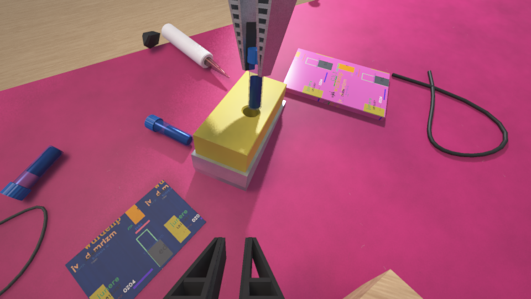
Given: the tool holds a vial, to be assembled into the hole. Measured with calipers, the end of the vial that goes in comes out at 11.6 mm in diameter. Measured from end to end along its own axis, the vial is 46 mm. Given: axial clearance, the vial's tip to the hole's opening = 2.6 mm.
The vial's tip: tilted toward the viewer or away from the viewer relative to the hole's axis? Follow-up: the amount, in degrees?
15.9° toward

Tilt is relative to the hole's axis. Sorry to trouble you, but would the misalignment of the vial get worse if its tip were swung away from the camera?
No

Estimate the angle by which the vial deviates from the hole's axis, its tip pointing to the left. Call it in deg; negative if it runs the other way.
-3.8

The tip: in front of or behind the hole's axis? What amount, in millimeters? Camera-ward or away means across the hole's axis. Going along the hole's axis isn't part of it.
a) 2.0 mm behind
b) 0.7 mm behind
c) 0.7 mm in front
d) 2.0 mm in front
a

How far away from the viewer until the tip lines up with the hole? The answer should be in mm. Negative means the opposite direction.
-2.0

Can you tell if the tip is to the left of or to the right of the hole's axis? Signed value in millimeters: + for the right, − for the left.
+2.9

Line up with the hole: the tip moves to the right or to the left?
Left
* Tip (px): [254, 107]
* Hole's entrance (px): [250, 110]
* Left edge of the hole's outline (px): [242, 109]
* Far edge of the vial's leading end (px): [255, 105]
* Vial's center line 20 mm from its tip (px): [255, 83]
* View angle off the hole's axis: 49.4°
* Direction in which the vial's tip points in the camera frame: [-0.07, 0.83, 0.55]
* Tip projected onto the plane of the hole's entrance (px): [254, 109]
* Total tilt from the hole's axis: 16.3°
